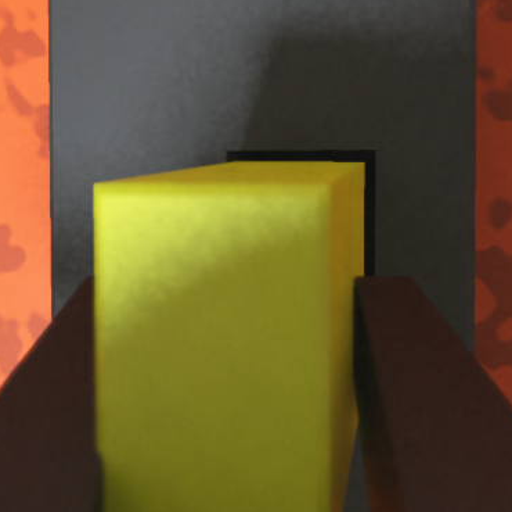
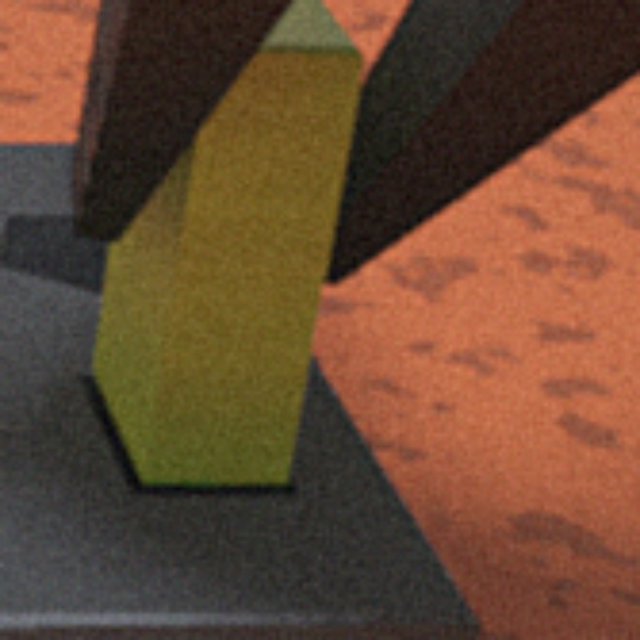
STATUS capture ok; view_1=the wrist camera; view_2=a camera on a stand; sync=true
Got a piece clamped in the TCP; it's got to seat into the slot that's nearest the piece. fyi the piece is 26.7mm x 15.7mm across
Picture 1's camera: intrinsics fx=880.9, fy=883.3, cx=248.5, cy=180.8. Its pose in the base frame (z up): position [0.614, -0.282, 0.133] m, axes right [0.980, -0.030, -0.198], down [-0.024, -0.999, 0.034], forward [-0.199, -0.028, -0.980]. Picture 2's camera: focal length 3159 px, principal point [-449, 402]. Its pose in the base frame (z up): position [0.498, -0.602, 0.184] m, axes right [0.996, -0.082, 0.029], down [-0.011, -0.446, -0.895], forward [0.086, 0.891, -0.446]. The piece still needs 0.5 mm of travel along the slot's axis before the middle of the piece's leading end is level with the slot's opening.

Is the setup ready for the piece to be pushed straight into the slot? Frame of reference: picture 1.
Yes. It's lined up and straight, so slide it straight in.
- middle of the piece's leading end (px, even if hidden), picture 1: [299, 272]
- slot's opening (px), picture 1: [299, 270]
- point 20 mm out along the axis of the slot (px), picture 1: [271, 297]
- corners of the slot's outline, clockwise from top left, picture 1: [226, 150], [375, 150], [374, 393], [227, 386]
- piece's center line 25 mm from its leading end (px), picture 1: [267, 313]
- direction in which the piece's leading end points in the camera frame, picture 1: [0.17, -0.05, 0.98]
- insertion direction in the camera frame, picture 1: [0.20, -0.03, 0.98]
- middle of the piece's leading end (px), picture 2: [185, 429]
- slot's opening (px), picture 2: [184, 433]
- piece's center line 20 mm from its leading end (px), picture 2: [212, 265]
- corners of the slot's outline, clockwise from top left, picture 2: [76, 375], [232, 375], [300, 495], [132, 495]
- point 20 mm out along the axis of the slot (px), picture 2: [206, 268]
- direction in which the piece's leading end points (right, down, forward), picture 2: [-0.05, 0.89, 0.46]
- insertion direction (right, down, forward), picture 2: [-0.03, 0.89, 0.45]
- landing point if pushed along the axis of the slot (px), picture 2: [184, 433]
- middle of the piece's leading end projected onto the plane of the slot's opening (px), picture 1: [299, 271]

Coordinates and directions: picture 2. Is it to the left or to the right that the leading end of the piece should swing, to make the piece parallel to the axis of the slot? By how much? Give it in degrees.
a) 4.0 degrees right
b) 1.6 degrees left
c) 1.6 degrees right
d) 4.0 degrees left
c

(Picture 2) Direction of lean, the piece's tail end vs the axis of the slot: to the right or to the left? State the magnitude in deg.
right, 1.6 degrees
